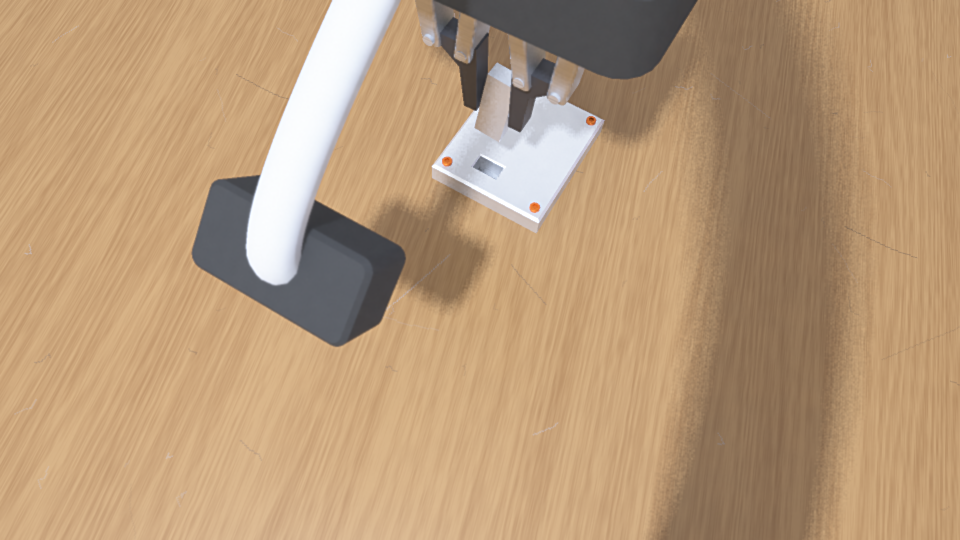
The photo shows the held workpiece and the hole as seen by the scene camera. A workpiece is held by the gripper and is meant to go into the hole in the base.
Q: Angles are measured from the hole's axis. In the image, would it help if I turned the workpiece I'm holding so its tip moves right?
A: Yes

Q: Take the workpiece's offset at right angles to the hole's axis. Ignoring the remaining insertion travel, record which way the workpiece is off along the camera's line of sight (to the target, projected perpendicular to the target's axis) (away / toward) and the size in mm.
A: Toward, 1 mm
